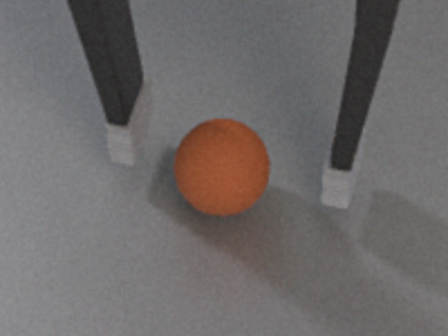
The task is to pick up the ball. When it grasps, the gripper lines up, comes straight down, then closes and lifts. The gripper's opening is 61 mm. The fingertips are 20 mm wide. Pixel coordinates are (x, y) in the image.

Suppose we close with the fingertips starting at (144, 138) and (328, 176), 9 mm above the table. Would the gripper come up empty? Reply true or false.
false
